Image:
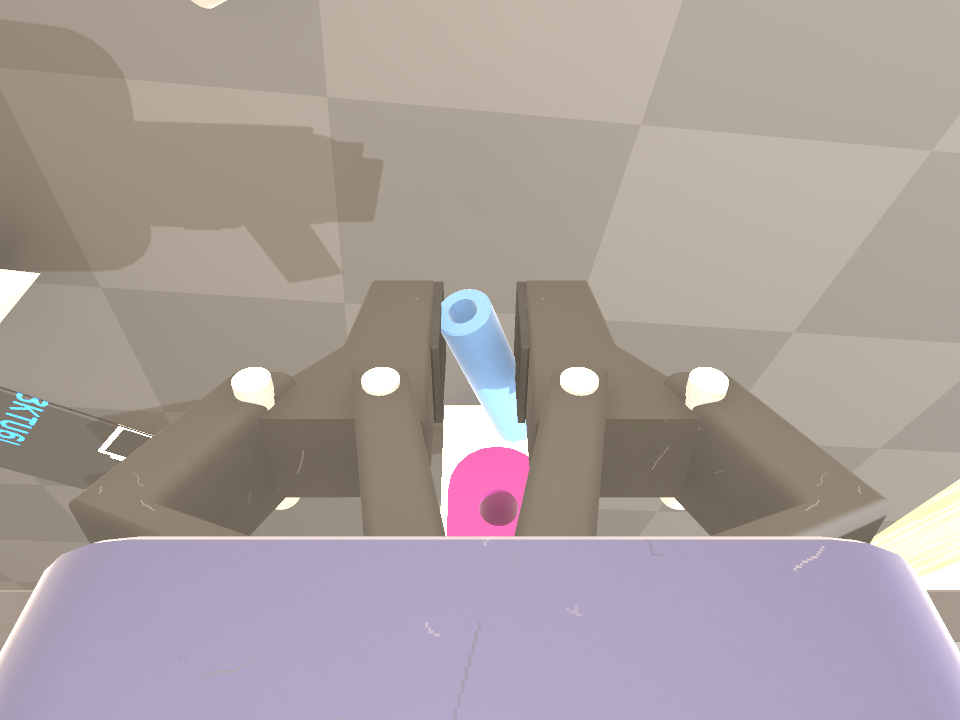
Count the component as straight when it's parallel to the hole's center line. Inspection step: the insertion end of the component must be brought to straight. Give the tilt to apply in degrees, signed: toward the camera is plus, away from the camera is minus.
2°
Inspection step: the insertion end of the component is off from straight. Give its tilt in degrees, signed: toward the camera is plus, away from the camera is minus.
-2°
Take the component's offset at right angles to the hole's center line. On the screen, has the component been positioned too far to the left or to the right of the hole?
It has been positioned too far to the right.
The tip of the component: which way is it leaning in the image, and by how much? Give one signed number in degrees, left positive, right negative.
-16°
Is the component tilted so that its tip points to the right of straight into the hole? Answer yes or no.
yes
